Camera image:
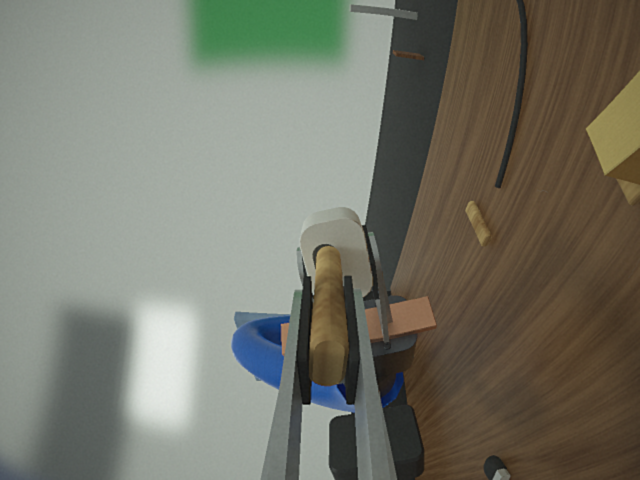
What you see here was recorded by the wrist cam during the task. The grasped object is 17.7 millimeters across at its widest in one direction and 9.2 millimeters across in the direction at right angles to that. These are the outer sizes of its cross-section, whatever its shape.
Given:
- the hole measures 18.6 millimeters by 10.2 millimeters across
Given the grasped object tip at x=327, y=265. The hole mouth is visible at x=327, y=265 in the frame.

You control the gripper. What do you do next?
Turn the grasped object 16 deg anticlockwise, as seen from its tail end. Then guide it straight in.
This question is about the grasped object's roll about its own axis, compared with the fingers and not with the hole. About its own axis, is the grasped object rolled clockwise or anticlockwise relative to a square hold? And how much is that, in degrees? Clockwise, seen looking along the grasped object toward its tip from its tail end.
clockwise, 4 deg
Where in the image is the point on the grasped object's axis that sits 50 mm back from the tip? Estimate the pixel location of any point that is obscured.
x=328, y=348
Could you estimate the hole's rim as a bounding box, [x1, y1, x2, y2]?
[312, 243, 342, 285]
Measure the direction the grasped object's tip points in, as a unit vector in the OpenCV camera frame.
[0.02, -0.35, 0.94]
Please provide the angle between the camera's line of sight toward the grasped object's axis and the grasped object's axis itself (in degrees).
25 deg
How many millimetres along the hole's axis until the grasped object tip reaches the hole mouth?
0.2 mm
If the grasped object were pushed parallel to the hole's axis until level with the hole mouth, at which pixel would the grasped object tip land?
x=327, y=265
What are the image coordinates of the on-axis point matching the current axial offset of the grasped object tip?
x=327, y=265
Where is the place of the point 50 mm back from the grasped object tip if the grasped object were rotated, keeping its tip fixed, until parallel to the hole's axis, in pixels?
x=328, y=348
